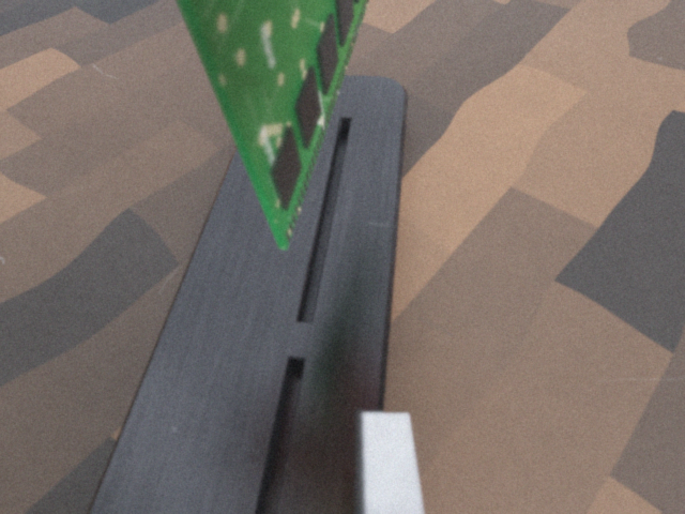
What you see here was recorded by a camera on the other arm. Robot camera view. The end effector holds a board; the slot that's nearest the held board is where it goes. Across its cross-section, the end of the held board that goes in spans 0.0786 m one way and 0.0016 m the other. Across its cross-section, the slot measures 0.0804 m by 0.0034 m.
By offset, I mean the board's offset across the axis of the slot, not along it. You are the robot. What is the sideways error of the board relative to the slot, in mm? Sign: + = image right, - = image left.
+3.2 mm

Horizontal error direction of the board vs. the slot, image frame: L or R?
R

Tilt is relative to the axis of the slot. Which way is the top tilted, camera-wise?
Toward the camera.

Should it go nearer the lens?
No

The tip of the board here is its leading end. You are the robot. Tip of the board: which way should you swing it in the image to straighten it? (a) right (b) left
b

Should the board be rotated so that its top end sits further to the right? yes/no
yes

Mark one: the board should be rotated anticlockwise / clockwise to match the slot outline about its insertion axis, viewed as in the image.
anticlockwise

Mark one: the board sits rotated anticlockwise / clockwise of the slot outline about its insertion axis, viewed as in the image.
clockwise
